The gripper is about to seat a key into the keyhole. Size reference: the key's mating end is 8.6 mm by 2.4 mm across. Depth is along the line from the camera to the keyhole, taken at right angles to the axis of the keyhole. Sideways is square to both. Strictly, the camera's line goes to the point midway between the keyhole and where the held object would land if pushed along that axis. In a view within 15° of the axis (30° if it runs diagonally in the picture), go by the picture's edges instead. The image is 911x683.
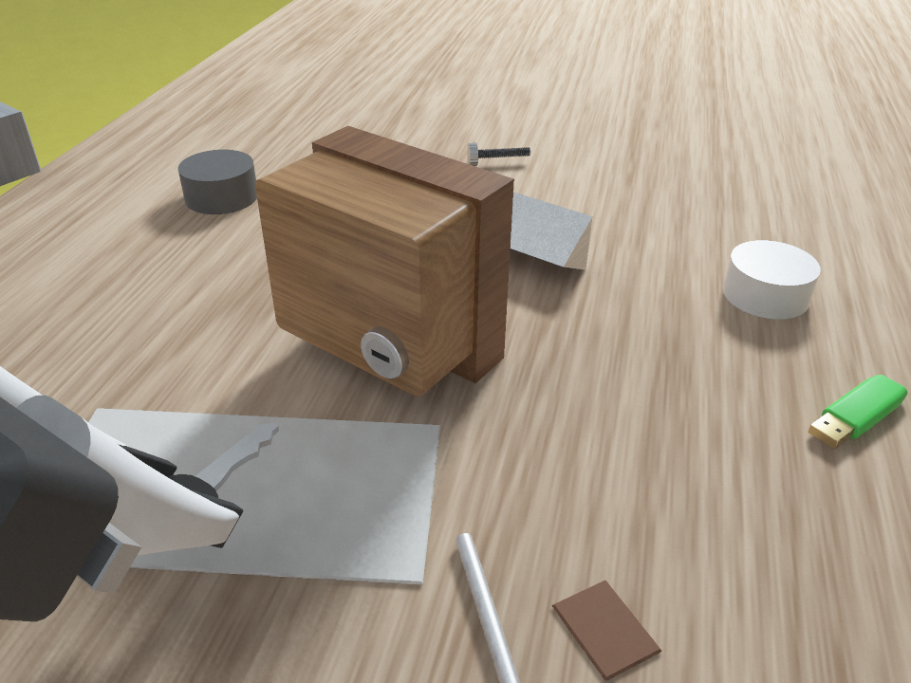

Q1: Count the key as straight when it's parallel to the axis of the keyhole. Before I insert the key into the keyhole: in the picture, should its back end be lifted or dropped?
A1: Lifted
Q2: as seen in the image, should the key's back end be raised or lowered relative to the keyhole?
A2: it should be raised.
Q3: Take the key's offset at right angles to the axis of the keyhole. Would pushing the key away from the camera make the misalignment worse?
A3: No
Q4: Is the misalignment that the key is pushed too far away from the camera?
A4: No
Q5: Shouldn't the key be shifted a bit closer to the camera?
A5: No
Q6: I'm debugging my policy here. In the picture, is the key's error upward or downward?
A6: Upward
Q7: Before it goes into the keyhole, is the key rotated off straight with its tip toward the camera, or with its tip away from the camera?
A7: It's rotated with its tip away from the camera.
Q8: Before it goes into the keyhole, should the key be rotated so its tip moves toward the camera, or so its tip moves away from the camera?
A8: It should be rotated so its tip moves toward the camera.
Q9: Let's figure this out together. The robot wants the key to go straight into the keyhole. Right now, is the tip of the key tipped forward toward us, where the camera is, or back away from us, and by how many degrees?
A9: Back away from us, 2.3 degrees.
